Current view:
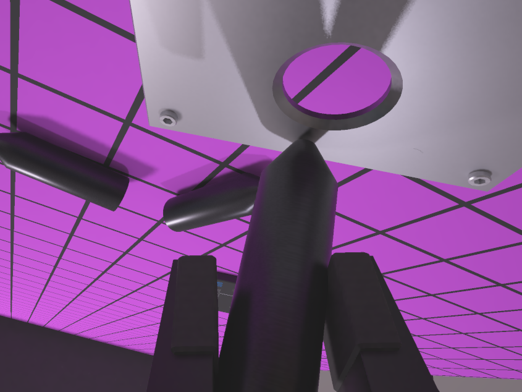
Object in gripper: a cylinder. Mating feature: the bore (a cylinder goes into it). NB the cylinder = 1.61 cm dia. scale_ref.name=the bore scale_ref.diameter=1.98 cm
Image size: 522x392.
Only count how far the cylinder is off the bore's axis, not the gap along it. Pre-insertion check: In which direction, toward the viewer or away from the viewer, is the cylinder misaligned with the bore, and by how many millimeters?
Away from the viewer, 16 mm
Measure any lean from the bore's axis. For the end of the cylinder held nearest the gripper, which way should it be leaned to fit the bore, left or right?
right
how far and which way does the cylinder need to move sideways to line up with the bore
5 mm right
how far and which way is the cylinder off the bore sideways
5 mm left
